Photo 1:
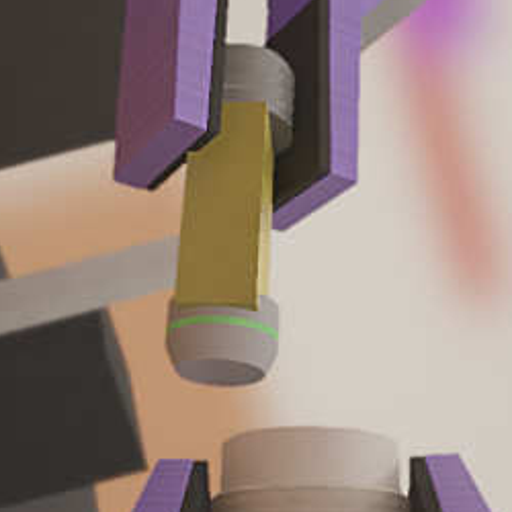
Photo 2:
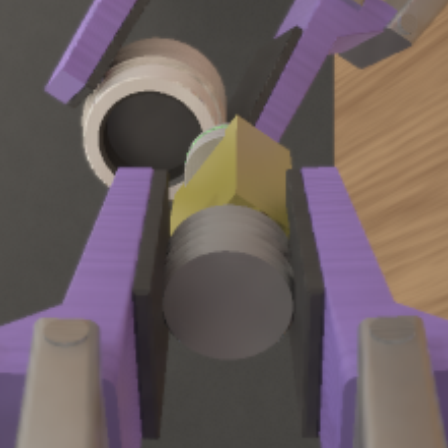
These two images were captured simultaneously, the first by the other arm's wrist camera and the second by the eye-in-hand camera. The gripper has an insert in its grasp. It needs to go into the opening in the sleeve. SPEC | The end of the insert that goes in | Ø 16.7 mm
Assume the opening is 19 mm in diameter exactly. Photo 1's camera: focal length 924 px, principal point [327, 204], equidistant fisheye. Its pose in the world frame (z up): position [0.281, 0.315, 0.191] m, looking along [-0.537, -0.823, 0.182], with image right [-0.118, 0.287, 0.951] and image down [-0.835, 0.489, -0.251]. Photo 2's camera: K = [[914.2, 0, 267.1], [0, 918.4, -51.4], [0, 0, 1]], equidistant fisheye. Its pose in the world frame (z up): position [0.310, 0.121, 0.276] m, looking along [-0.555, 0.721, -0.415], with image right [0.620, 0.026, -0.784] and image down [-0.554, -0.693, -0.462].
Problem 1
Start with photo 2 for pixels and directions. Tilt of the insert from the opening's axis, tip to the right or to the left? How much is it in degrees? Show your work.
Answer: Tip at [231, 158]
50 mm back along its center line: [228, 295]
If it were straight, that would be at [235, 295]
The difference has a component of 7.3 px to the left
At about 7.39 px/mm, that's 7.3 / 7.39 = 1.0 mm
Its rear end leans asin(1.0 / 50) = 1° that way, so its tip points to the right
So: 1° right

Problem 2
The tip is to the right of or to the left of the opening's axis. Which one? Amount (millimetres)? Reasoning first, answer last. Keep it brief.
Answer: Tip at [231, 158], opening at [150, 141]
Gap along the axis ≈ 8.6 mm
Pushed straight in, it lands at [231, 141]
Its miss has a component of 80.5 px to the right
Scale that way ≈ 5.13 px/mm
Offset = 80.5 / 5.13 = 15.7 mm
So: 15.7 mm right
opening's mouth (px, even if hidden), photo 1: [310, 446]
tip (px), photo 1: [220, 373]
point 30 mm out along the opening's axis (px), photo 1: [310, 264]
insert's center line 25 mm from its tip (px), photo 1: [229, 219]
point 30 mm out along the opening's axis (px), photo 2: [137, 206]
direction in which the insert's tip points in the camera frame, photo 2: [-0.03, -0.16, 0.99]
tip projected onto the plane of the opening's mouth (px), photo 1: [218, 431]

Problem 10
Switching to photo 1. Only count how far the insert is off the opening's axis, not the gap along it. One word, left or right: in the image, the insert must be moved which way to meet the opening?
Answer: right
